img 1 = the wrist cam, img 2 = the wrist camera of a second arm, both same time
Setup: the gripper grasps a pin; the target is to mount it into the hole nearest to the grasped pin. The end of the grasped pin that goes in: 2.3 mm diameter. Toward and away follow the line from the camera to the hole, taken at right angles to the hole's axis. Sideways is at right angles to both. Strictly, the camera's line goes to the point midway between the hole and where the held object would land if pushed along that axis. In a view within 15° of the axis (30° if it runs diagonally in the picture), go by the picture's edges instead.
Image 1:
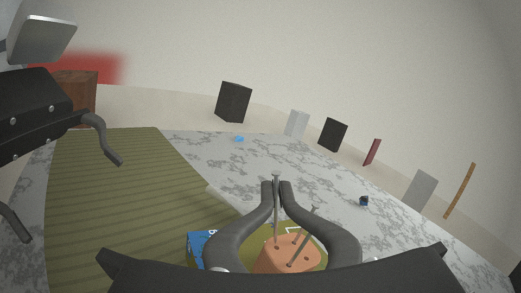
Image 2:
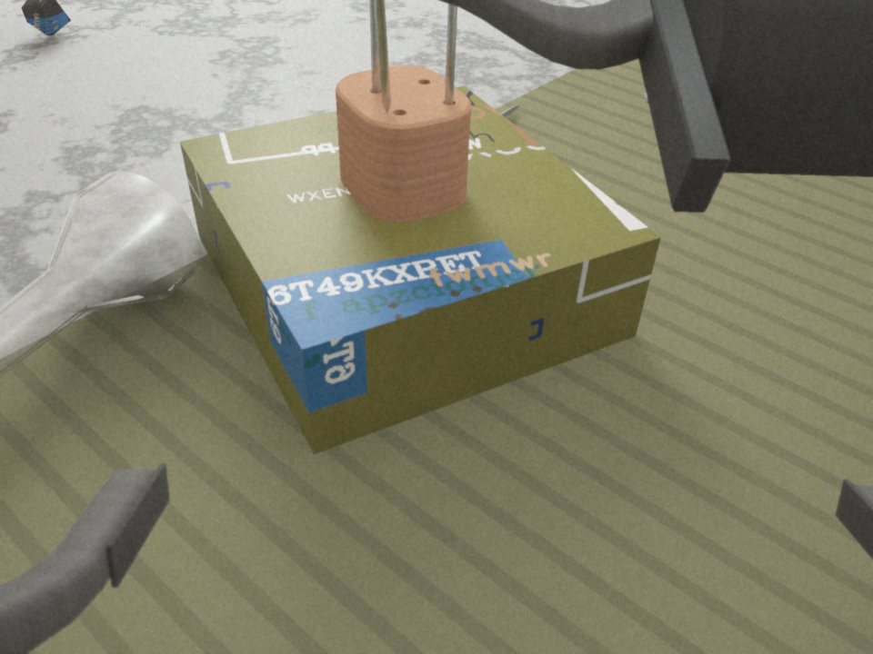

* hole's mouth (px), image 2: x=399, y=112

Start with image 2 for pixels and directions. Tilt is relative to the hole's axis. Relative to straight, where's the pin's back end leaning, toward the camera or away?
It's leaning toward the camera.

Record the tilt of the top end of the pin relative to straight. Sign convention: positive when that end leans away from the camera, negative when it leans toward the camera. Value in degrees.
-18°
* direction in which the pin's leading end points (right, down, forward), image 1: [0.03, 0.95, 0.31]
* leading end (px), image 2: x=387, y=112
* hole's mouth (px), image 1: x=276, y=247
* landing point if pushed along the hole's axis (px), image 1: x=275, y=243
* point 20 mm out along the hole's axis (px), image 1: x=289, y=224
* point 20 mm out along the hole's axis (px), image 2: x=399, y=30
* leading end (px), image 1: x=275, y=243

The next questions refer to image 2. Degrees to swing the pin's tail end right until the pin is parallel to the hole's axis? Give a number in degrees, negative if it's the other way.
2

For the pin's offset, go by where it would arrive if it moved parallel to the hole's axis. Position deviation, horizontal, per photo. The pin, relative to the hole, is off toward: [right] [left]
Left

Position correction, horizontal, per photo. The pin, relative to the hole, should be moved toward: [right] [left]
Right
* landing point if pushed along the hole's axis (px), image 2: x=387, y=113
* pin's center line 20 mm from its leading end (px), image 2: x=382, y=45
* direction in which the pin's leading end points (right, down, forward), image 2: [0.00, 0.51, 0.86]
